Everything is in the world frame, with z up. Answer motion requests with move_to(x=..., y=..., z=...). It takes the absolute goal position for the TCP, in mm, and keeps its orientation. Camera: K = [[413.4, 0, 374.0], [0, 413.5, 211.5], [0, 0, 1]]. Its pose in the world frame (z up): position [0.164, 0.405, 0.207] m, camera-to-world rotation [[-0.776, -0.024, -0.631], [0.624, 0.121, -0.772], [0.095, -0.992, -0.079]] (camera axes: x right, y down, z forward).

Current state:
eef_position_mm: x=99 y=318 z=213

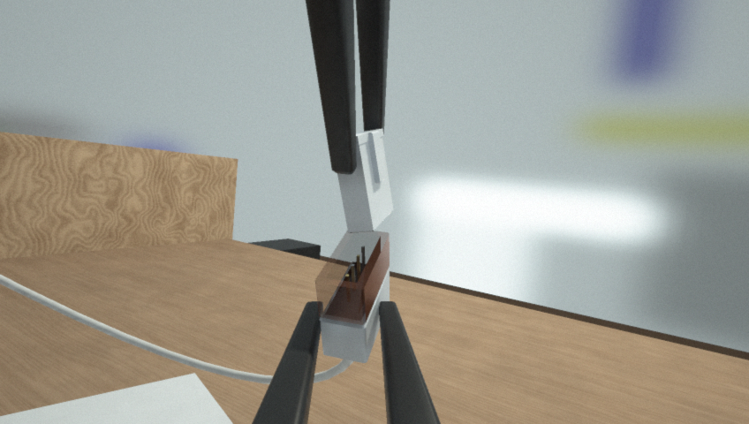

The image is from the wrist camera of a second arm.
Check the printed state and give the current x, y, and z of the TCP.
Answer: x=99 y=318 z=213

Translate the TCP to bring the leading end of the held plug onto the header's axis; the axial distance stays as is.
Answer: move_to(x=109, y=324, z=208)
